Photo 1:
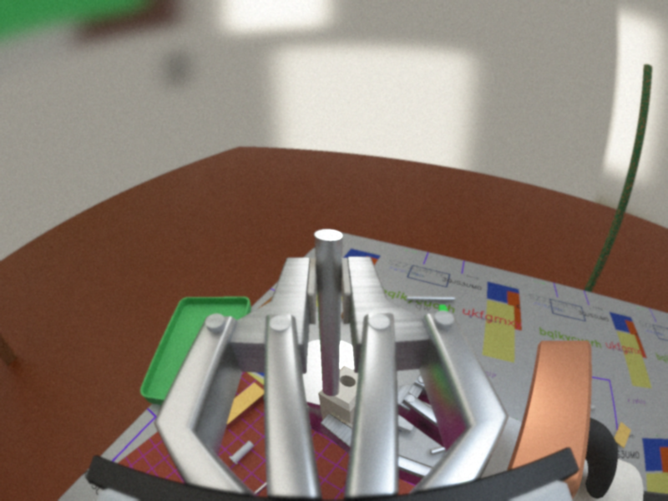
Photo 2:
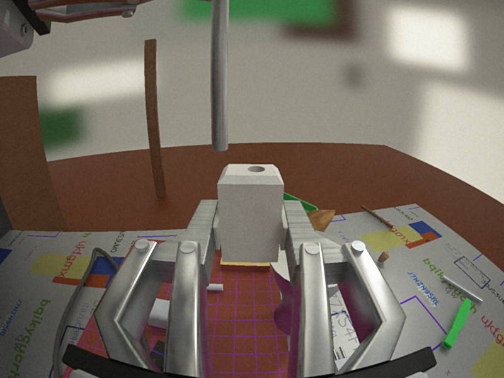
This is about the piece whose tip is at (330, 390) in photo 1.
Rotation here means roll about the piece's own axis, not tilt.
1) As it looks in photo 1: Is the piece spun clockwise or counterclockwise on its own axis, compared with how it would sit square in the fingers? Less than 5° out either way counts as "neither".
Clockwise
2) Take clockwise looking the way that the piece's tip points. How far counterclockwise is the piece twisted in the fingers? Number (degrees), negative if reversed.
-17.2
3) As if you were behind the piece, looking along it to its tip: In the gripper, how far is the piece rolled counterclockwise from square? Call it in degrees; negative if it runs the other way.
-17.2
